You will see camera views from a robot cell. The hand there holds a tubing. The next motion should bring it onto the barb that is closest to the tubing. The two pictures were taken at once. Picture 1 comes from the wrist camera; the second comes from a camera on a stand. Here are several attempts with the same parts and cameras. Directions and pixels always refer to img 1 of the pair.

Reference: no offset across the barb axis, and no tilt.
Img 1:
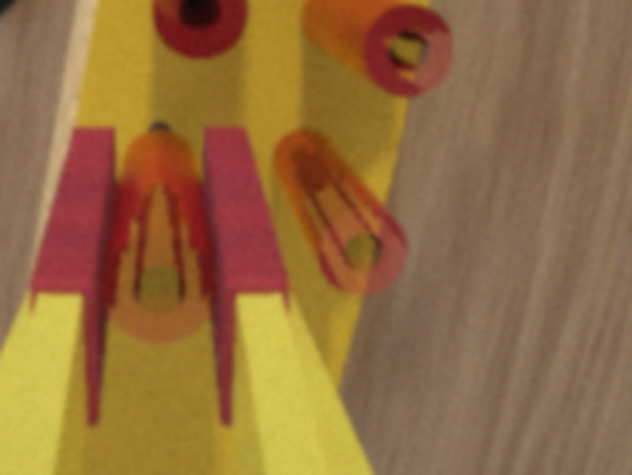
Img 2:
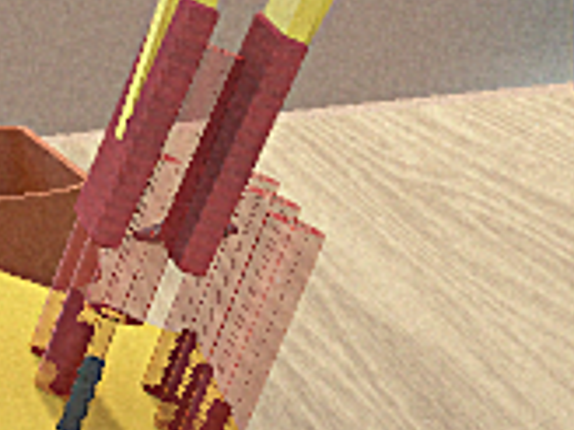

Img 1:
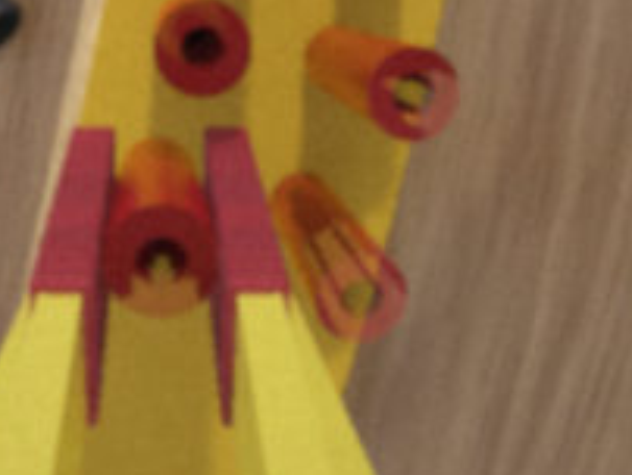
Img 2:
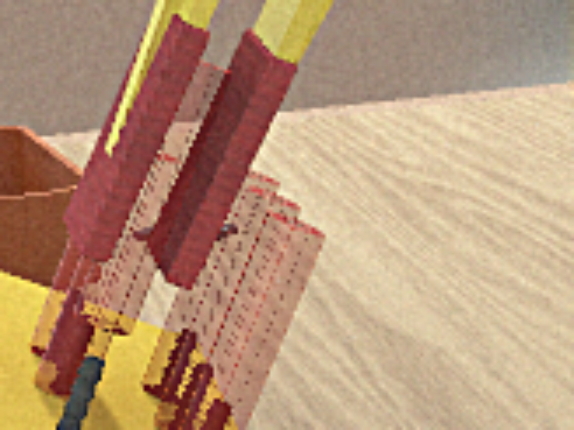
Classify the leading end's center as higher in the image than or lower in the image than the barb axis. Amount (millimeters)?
higher, 4 mm

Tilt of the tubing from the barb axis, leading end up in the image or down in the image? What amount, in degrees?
down, 2°
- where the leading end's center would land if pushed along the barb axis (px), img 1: (157, 166)
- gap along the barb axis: 5 mm

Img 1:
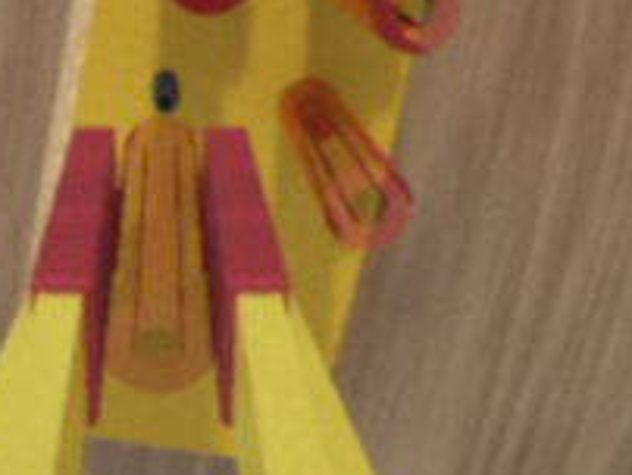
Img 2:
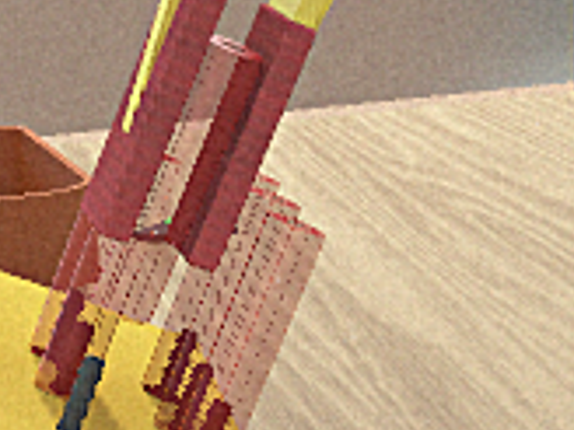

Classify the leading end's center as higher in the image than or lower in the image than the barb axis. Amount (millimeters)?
lower, 4 mm

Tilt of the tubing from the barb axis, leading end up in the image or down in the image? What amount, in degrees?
up, 6°
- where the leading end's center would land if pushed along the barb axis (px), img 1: (161, 131)
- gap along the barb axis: 10 mm

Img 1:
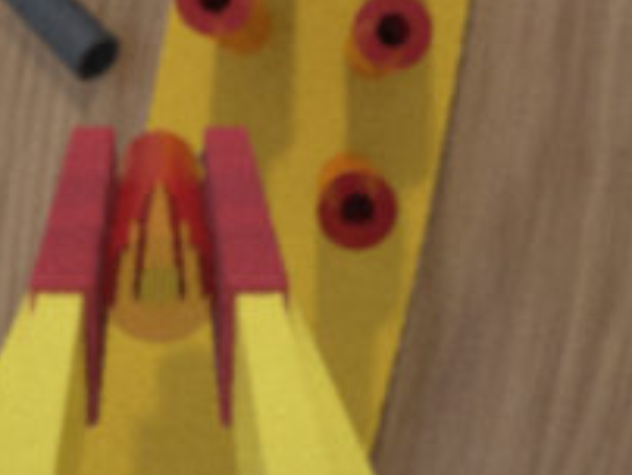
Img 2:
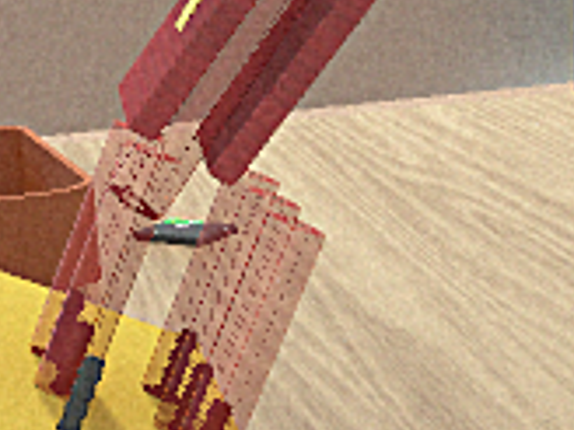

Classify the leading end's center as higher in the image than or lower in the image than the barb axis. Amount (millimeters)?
0 mm

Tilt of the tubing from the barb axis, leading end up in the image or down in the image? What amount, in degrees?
up, 10°
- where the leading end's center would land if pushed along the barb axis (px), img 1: (187, 156)
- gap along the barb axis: 26 mm

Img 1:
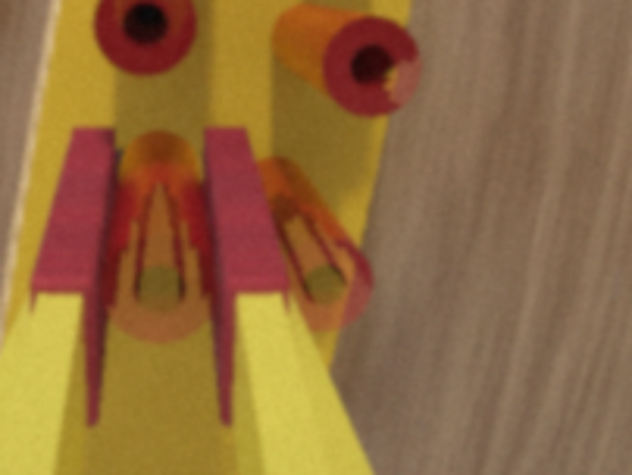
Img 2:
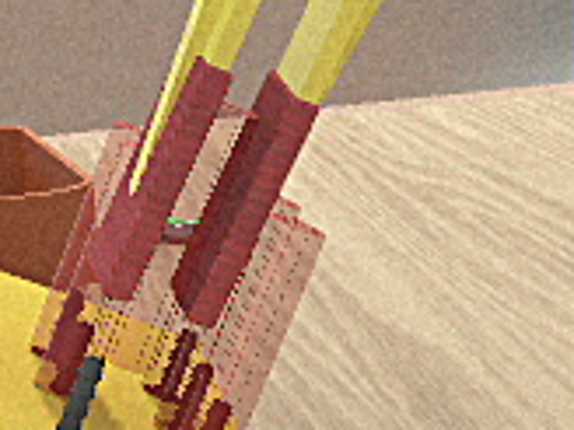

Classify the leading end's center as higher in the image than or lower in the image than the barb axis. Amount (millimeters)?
higher, 2 mm

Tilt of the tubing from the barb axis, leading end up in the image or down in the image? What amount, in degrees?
up, 2°
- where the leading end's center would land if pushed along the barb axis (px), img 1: (159, 166)
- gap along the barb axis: 0 mm
